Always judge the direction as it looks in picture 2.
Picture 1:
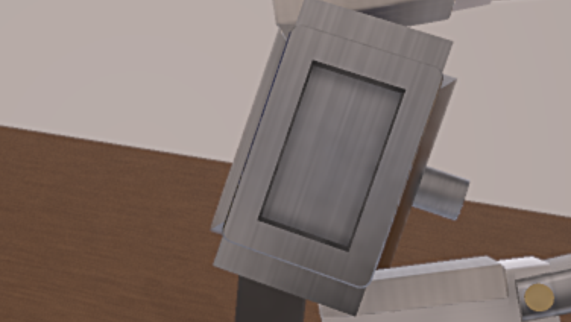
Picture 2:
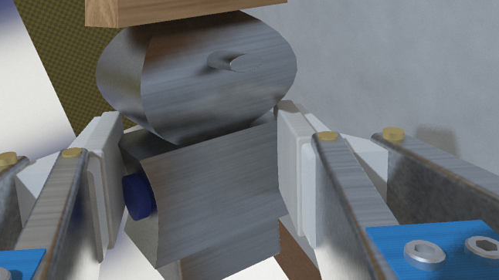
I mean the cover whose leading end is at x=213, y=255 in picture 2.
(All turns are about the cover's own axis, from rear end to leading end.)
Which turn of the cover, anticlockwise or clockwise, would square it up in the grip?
clockwise
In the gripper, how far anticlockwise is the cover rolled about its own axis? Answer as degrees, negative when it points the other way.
28
